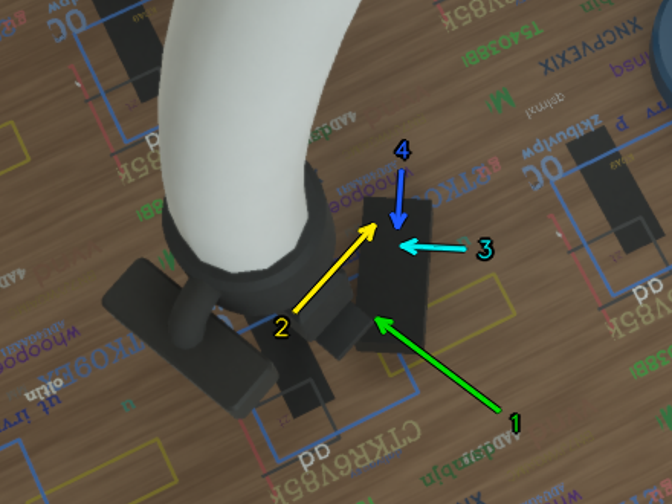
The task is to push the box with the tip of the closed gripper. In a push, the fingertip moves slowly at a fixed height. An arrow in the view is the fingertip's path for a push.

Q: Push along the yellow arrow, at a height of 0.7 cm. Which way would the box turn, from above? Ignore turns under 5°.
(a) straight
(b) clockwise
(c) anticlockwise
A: b
